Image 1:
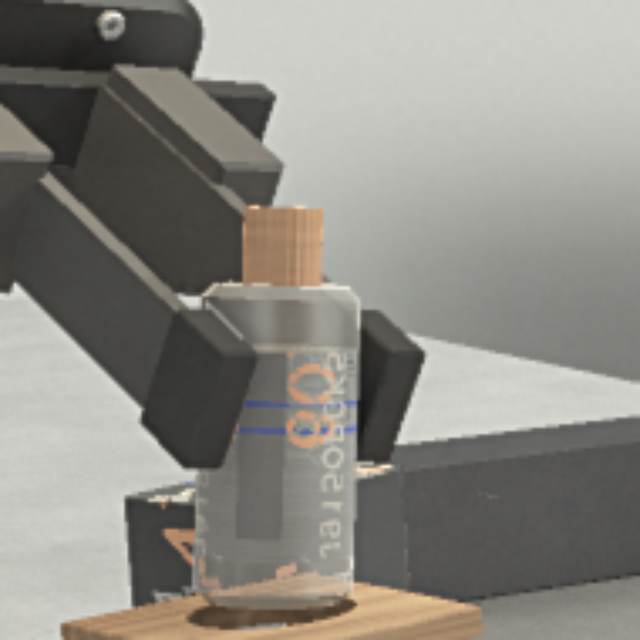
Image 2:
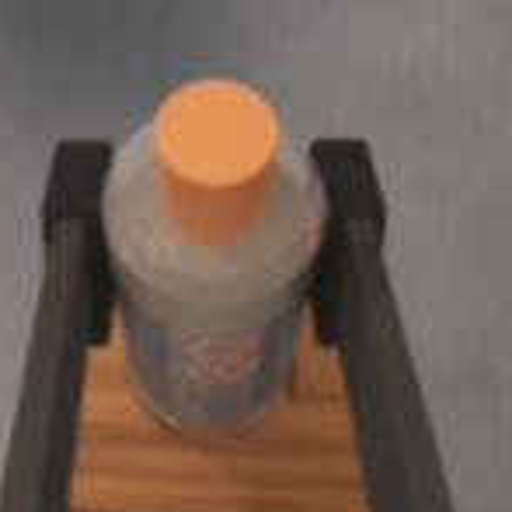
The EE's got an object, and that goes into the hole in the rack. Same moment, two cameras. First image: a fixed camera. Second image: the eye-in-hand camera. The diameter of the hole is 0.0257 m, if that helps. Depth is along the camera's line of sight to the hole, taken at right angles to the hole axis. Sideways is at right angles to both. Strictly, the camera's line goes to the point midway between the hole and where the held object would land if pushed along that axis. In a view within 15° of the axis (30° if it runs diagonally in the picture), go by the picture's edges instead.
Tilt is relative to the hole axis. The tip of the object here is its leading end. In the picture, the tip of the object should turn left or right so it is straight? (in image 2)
left

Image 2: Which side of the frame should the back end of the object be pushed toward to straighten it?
Right

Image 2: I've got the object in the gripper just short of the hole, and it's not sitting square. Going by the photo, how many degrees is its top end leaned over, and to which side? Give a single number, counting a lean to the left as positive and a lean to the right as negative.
6.3°

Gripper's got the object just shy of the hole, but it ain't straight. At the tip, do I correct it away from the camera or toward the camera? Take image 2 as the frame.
Toward
